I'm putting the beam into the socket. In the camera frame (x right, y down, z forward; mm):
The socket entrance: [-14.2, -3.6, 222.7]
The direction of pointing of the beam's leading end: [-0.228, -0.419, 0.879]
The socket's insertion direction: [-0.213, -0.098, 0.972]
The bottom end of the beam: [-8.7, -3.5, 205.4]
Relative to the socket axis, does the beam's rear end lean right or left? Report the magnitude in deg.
2° right

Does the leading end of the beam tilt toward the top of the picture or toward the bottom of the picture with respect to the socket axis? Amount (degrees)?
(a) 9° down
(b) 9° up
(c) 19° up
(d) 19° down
c

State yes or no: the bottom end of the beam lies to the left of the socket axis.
No

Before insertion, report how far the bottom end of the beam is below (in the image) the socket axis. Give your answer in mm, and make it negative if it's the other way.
-1.6
